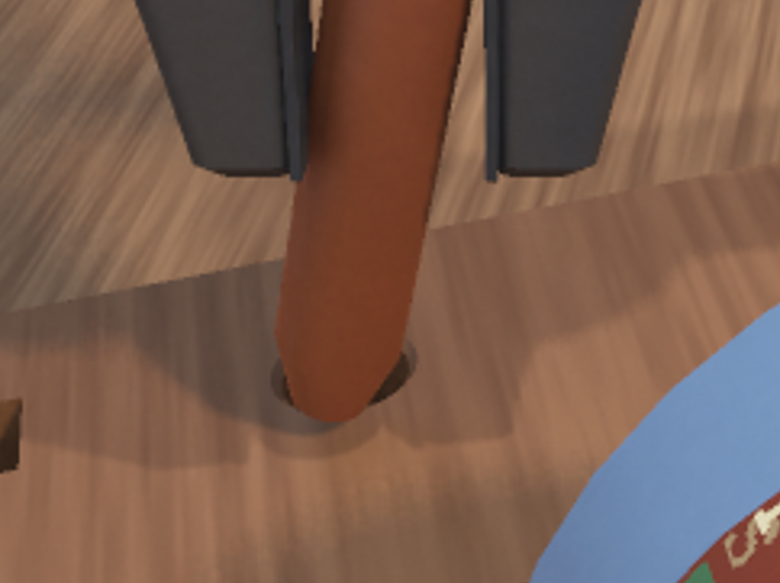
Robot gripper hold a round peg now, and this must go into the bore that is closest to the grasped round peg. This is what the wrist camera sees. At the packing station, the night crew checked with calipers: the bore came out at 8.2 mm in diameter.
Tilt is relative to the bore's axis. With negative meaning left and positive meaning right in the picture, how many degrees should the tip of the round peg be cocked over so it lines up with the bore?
18°

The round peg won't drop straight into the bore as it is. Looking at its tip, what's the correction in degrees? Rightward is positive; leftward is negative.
+18°

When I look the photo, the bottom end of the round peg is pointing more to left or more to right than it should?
left

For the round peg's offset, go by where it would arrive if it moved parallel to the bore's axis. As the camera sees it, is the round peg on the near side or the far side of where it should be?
the near side

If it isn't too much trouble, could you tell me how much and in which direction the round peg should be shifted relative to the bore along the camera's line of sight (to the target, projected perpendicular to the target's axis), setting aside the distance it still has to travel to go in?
5.8 mm away from the camera

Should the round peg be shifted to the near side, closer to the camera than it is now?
No

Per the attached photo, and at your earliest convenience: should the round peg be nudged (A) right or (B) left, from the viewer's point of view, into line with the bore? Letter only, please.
A

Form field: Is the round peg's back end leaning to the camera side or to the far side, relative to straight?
The back end leans 6° to the camera side.
